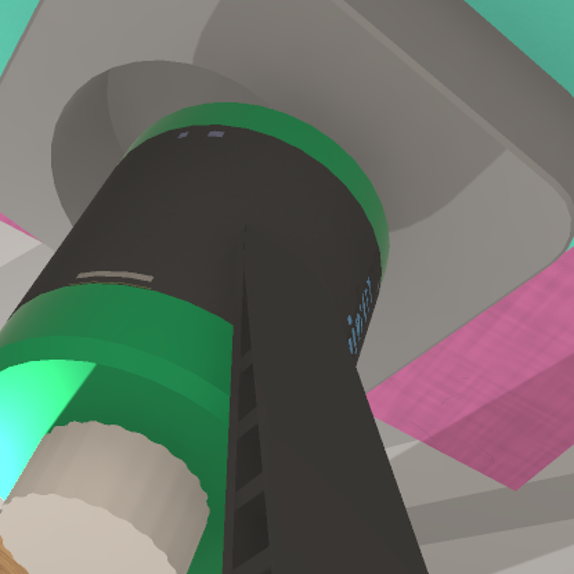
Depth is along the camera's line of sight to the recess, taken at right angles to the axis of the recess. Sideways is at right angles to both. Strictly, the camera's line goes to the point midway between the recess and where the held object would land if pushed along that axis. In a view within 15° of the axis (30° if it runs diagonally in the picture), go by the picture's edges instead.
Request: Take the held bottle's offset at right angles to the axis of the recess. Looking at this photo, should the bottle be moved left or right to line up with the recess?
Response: It should be moved left.

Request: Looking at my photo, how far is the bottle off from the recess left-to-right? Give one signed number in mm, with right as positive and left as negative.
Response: +13 mm

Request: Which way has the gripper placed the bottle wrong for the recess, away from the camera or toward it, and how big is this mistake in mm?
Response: Toward the camera, 9 mm.
